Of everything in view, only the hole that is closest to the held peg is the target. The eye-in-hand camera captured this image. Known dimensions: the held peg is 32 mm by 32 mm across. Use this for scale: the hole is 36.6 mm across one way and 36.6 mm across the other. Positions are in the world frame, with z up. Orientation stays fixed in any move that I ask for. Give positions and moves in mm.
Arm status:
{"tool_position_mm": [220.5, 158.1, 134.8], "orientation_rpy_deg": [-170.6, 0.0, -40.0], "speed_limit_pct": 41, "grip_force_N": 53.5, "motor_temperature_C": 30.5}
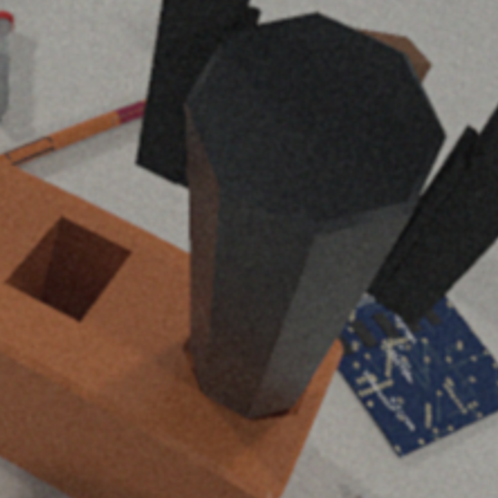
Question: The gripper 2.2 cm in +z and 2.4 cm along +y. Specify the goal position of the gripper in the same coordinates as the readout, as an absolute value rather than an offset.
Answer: [220.5, 182.1, 156.8]

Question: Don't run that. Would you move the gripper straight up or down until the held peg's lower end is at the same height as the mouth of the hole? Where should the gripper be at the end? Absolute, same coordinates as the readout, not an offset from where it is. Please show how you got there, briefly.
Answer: Now at [220.5, 158.1, 134.8]
Move by [0.0, 0.0, -8.0]
x: 220.5 + 0.0 = 220.5
y: 158.1 + 0.0 = 158.1
z: 134.8 - 8.0 = 126.8
=> [220.5, 158.1, 126.8]

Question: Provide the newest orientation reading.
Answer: [-170.6, 0.0, -40.0]
